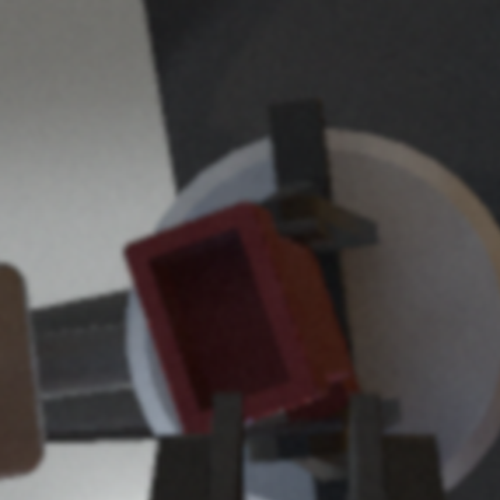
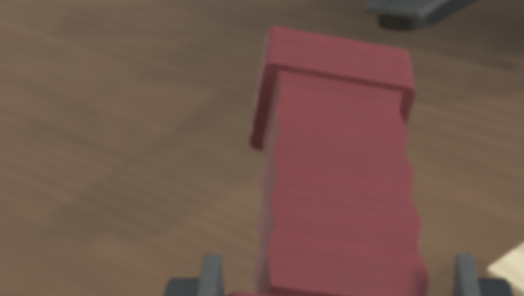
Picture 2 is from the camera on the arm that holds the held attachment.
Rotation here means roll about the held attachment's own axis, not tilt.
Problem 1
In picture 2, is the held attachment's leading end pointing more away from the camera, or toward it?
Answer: Away

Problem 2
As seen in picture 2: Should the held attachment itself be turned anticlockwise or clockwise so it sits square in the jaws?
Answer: Anticlockwise

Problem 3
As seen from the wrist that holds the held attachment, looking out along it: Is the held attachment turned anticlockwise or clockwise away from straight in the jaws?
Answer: Clockwise

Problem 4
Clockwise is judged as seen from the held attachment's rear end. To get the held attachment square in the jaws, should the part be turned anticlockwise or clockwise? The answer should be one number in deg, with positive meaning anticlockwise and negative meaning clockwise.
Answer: 12
